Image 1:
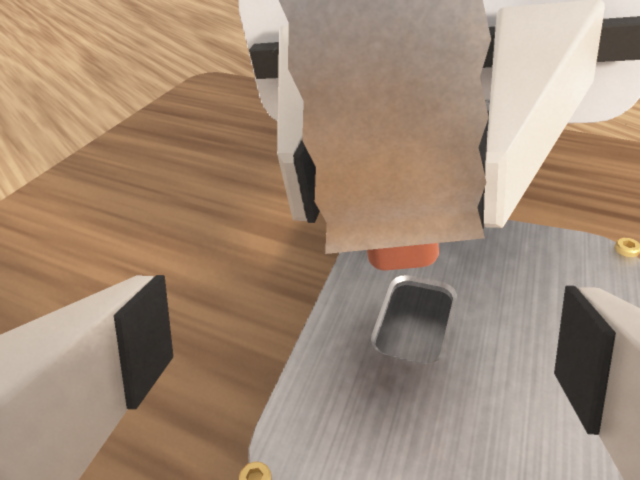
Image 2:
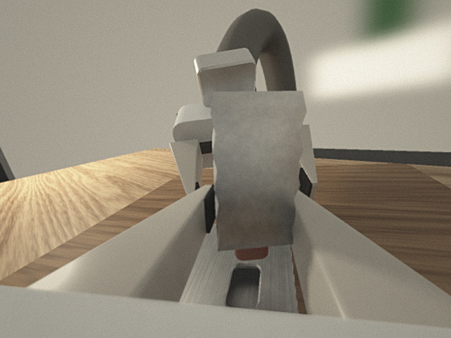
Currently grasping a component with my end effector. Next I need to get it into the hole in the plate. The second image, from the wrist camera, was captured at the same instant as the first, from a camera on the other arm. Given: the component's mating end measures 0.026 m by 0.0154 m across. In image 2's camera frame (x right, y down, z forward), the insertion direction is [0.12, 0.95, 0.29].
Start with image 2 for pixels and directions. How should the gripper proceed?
Swing the component's top 6° left, pivoting on its tip. Roll it 17° clockwise, as seen from its top. Shift the component 4.9 mm left and 1.2 mm away from the camera. Then guide it straight in.

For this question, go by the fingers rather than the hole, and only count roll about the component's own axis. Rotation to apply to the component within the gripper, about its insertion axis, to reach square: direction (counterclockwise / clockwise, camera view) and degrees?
clockwise, 13°

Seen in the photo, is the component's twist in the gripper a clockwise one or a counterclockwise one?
It's a counterclockwise twist.
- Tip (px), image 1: (400, 233)
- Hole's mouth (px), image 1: (415, 316)
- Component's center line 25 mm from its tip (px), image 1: (391, 138)
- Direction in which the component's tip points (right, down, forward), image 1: [0.16, 0.77, 0.61]
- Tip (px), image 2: (247, 242)
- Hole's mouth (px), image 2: (243, 283)
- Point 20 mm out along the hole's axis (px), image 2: (239, 252)
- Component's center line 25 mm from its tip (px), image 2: (248, 196)
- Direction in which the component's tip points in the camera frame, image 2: [0.02, 0.95, 0.30]
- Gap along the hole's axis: 26.8 mm
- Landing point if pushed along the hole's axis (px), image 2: (253, 283)
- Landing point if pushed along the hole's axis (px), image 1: (396, 311)

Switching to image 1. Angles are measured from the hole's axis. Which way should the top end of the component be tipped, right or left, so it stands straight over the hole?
It should be tipped right.

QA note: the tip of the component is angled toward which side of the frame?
Right
